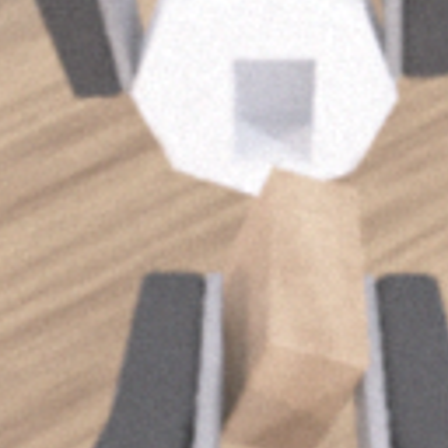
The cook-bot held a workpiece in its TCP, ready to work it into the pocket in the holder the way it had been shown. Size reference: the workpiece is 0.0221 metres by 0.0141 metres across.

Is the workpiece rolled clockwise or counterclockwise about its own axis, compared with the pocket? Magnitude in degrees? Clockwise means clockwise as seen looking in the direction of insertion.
clockwise, 20°

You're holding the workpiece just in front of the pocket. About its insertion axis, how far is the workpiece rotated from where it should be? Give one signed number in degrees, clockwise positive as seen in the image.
+20°

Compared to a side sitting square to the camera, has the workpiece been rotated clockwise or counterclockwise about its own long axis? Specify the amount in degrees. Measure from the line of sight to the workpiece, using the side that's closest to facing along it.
clockwise, 21°

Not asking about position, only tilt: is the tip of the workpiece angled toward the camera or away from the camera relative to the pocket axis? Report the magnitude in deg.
0°

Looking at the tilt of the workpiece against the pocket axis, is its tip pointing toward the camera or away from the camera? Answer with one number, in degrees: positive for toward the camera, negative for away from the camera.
0

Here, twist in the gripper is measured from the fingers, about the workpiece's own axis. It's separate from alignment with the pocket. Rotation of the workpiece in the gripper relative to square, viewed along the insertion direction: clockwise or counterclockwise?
Clockwise

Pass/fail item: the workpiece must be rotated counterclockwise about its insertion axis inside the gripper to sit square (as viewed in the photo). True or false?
True

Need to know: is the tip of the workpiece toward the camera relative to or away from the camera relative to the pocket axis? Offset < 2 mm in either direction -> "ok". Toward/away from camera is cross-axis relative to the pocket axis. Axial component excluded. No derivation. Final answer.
away

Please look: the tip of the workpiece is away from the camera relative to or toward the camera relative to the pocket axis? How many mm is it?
away, 4 mm
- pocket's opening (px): (272, 113)
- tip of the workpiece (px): (289, 226)
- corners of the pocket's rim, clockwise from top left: (229, 56), (317, 58), (312, 165), (231, 164)
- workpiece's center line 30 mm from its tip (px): (290, 363)
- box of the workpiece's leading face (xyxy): [225, 162, 356, 283]
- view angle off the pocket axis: 35°
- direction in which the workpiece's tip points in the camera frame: [0.00, -0.67, 0.74]
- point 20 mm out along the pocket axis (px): (272, 184)
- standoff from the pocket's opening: 26 mm
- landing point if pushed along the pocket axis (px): (288, 131)
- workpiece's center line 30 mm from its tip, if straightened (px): (290, 363)
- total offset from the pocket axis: 5 mm
